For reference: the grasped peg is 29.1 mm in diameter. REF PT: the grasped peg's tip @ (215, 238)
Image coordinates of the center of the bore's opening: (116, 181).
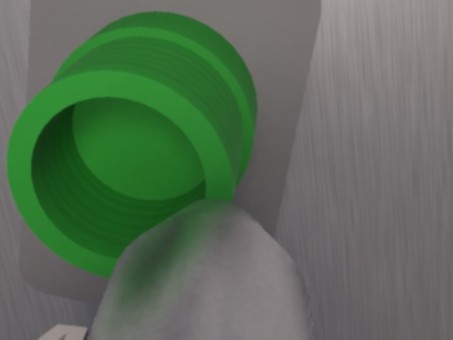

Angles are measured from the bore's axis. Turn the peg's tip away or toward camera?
toward
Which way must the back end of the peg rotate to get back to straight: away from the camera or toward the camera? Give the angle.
Away from the camera, 1.8°
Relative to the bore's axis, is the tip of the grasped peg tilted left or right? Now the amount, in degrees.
left, 2.9°
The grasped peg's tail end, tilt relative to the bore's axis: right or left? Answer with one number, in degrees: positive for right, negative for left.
2.9
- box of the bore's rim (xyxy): [31, 97, 205, 258]
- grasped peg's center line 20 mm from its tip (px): (205, 317)
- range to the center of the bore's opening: 11.1 cm
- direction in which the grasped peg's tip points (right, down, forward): [0.11, -0.30, 0.95]
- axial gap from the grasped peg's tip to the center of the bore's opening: 5.0 mm
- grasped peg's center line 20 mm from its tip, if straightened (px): (197, 318)
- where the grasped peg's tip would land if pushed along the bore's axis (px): (219, 222)
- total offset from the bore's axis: 19.9 mm
